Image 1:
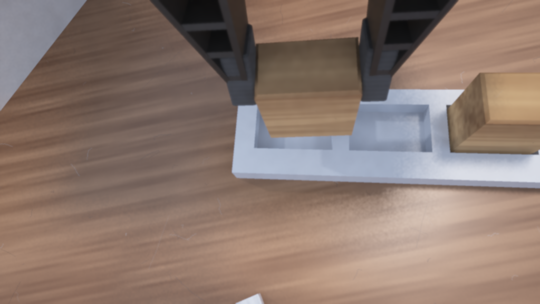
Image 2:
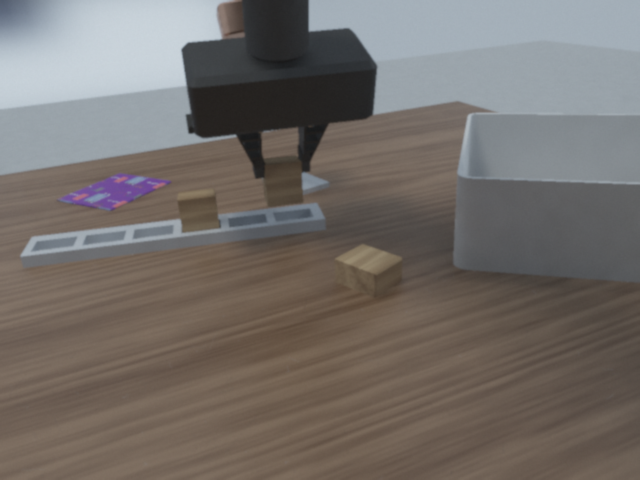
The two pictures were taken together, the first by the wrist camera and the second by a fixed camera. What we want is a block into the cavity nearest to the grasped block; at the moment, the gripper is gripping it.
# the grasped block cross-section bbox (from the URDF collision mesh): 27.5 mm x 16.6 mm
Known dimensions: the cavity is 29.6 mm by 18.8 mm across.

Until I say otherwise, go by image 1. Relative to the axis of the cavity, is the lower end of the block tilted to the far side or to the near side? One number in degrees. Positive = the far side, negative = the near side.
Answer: 1
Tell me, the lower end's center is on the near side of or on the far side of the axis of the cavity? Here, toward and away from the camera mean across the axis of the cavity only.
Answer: Near side
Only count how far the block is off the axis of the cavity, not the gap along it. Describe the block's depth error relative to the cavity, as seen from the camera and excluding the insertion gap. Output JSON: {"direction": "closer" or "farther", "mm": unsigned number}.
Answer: {"direction": "closer", "mm": 1.0}
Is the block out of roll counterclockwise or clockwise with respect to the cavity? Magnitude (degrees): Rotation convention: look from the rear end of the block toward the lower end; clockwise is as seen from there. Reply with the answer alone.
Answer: Counterclockwise, 3°
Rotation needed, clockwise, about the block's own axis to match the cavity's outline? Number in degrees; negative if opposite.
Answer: 3
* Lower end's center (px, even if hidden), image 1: (310, 114)
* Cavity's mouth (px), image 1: (293, 125)
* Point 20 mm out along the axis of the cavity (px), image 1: (290, 103)
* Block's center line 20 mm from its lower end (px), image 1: (308, 89)
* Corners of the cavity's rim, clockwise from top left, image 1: (257, 102), (333, 103), (332, 149), (253, 148)
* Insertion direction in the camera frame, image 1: [0.10, 0.29, 0.95]
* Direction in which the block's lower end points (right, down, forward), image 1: [0.12, 0.27, 0.96]
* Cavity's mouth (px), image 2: (293, 214)
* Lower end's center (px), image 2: (283, 202)
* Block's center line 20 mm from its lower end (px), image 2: (282, 177)
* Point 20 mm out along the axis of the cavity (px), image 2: (291, 190)
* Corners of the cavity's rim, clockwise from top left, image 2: (273, 212), (309, 208), (313, 217), (275, 221)
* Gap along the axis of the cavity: 11.5 mm
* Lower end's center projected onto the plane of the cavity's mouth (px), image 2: (285, 215)
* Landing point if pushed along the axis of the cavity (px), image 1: (310, 126)
